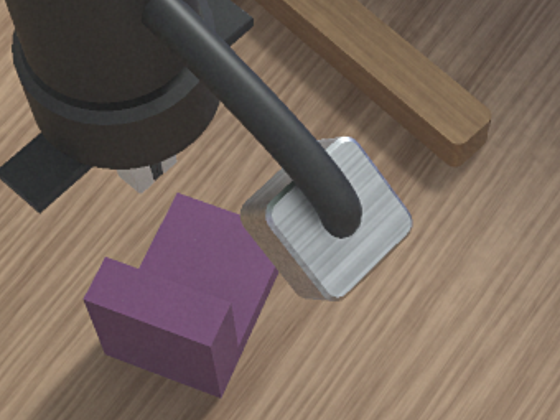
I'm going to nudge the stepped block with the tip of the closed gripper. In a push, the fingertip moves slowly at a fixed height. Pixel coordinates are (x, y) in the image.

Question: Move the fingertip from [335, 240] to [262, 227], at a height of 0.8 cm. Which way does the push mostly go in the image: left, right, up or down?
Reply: left

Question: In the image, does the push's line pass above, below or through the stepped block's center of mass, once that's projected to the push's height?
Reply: Above it

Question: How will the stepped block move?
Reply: It slides, and turns counterclockwise by about 20° (seen from above).
